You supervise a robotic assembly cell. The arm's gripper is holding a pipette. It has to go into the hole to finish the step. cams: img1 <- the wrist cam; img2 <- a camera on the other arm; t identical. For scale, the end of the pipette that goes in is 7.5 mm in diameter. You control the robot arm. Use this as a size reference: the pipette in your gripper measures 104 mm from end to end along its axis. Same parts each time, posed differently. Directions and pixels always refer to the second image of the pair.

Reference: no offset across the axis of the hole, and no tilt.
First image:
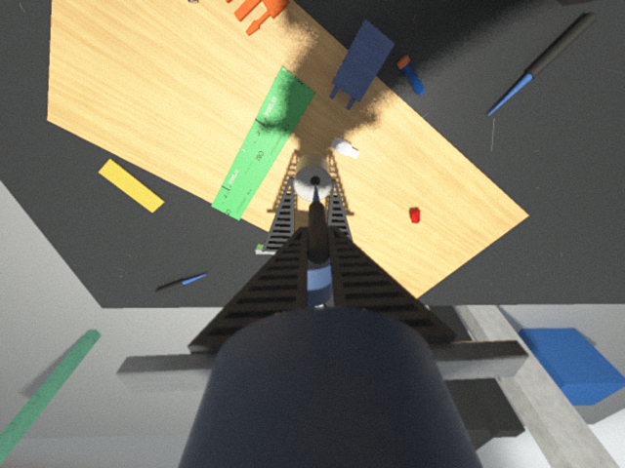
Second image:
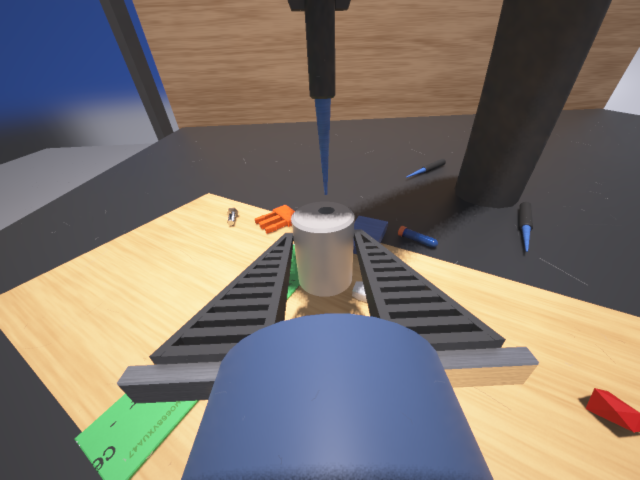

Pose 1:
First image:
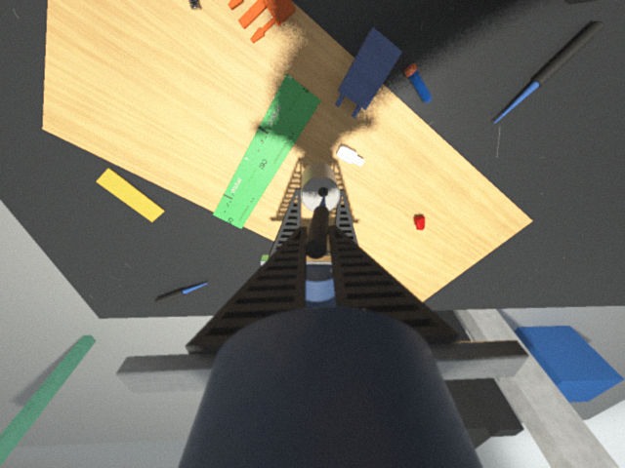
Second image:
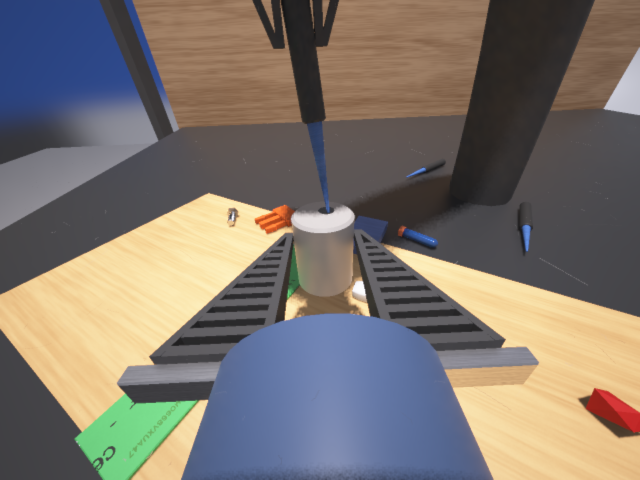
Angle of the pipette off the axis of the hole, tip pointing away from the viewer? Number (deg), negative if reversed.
-7
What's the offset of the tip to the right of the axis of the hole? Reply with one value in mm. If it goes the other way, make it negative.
1

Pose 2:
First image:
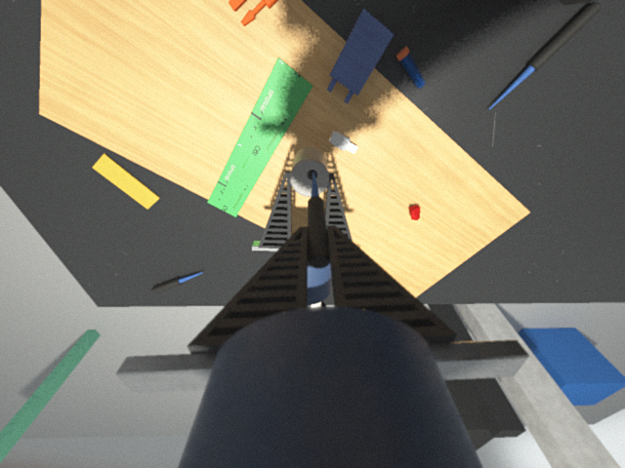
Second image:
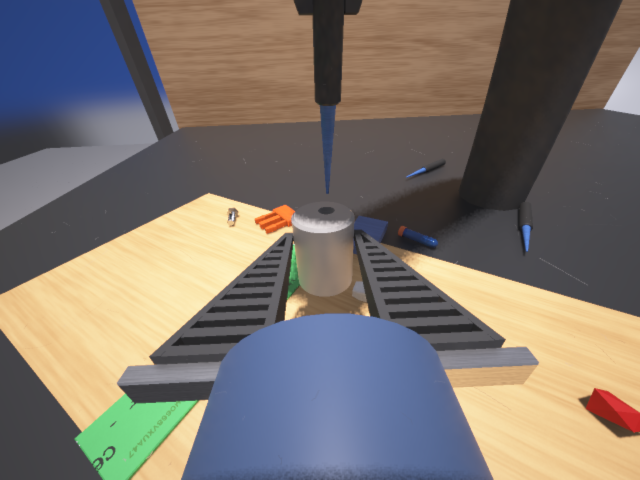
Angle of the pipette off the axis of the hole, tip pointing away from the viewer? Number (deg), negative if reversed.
9
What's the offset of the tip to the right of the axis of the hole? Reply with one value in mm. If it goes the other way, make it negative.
1

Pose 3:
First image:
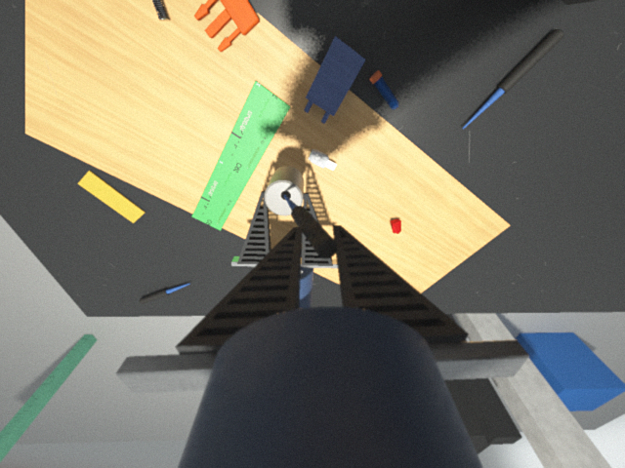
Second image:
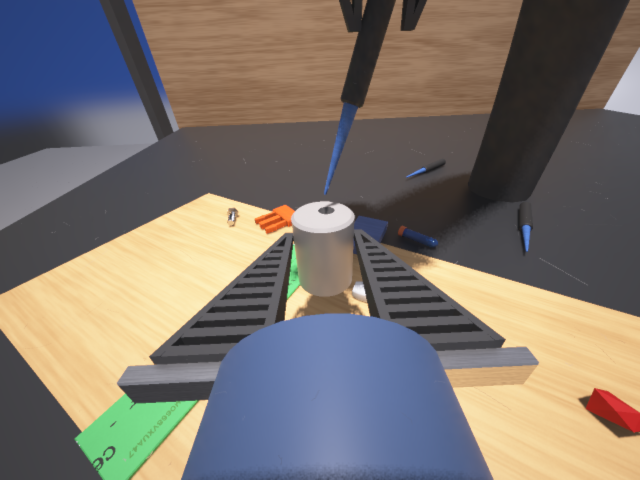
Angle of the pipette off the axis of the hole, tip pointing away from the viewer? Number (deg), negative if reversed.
-7
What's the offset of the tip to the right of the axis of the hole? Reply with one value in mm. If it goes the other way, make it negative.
-1

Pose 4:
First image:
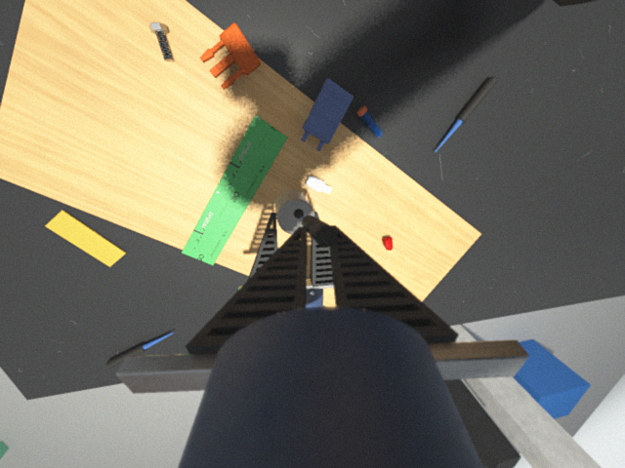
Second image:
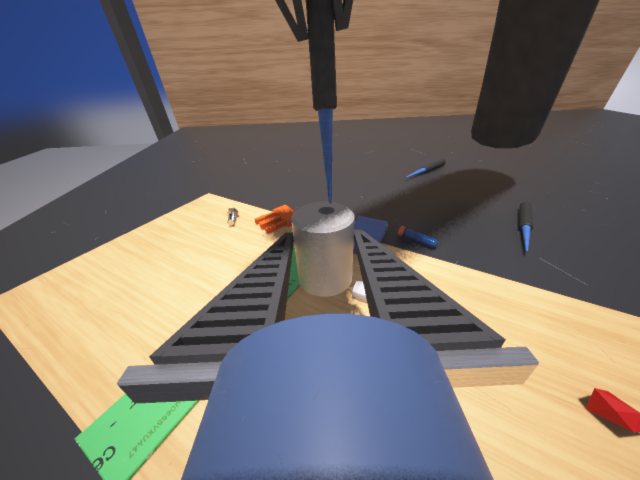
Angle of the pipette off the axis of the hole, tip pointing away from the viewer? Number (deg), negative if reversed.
-12
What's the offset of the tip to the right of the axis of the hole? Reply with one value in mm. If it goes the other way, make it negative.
2

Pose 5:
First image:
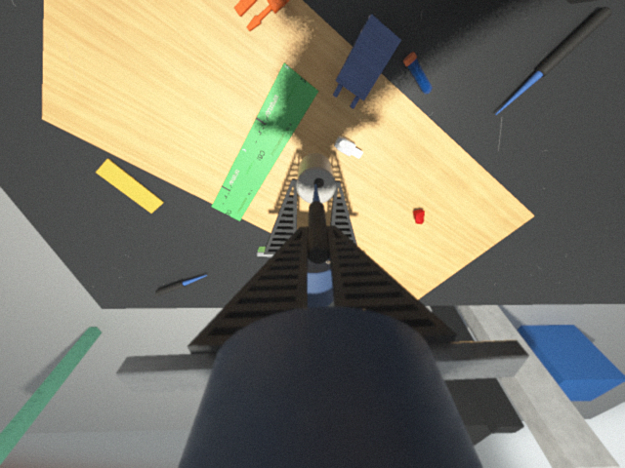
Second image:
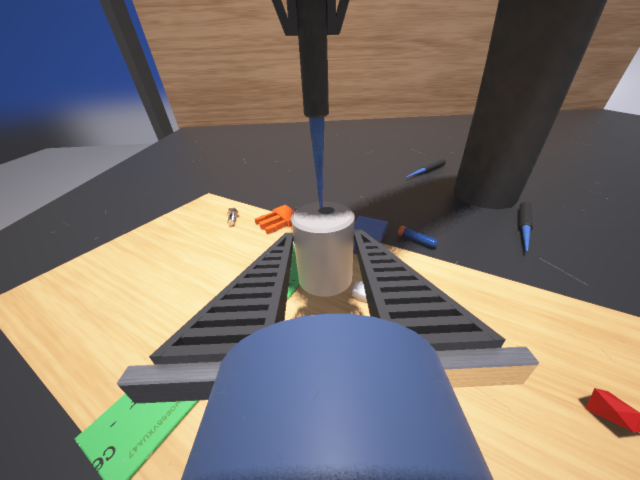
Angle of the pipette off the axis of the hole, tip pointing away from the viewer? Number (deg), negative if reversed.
-1
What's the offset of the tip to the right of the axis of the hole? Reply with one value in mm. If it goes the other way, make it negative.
-3
